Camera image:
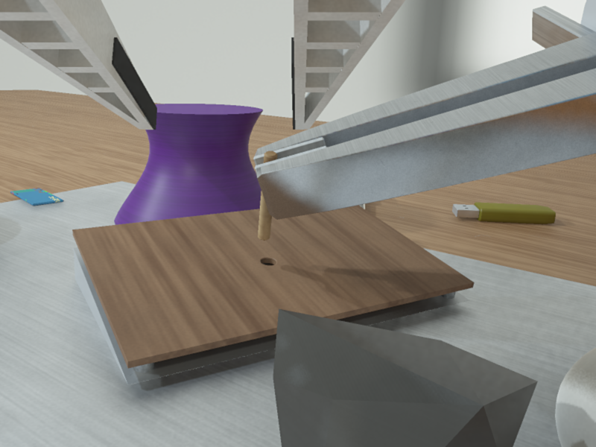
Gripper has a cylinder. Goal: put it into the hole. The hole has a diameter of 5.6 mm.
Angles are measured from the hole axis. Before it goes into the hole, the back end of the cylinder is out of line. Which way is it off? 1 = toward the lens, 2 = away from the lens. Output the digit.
1

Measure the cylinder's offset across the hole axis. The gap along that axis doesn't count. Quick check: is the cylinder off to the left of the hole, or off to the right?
It's off to the left.
